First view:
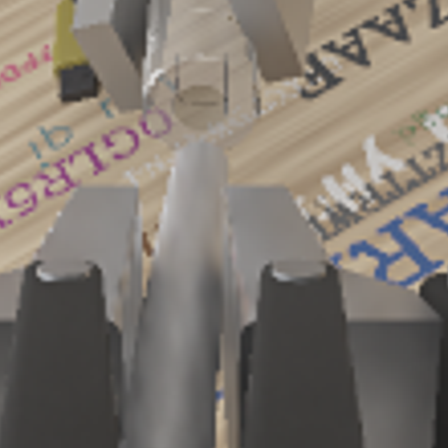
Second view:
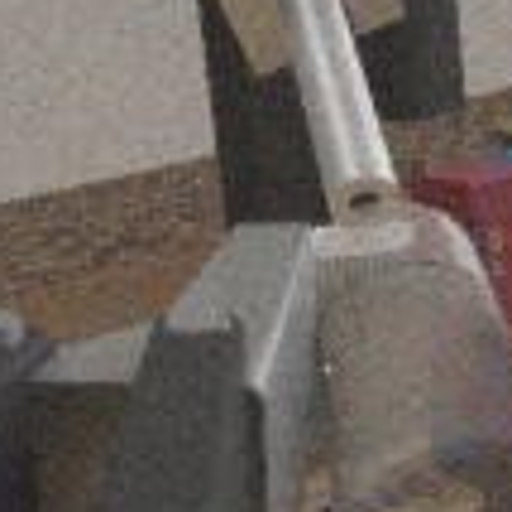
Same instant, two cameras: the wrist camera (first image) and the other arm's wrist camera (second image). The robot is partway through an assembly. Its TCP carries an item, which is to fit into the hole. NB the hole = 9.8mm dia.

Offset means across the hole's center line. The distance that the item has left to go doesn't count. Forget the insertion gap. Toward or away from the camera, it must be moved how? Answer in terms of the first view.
Away from the camera
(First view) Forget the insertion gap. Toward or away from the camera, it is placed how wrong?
Too much toward the camera
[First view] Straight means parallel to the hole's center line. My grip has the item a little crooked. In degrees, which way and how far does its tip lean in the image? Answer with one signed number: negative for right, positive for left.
-2°
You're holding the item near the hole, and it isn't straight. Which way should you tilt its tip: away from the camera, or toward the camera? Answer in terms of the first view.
toward
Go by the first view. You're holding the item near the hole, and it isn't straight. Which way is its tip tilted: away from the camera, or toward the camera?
away
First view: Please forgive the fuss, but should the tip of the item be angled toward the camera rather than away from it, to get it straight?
Yes
